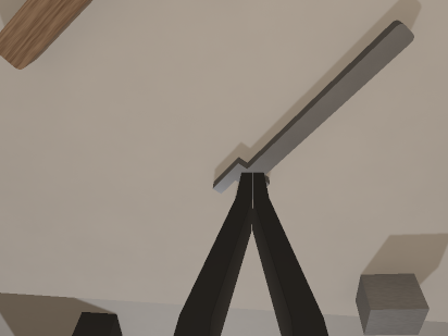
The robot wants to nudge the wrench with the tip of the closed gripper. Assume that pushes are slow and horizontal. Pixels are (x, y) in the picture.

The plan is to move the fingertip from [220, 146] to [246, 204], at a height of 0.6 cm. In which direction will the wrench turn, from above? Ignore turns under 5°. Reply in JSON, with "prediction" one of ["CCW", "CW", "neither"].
{"prediction": "CCW"}
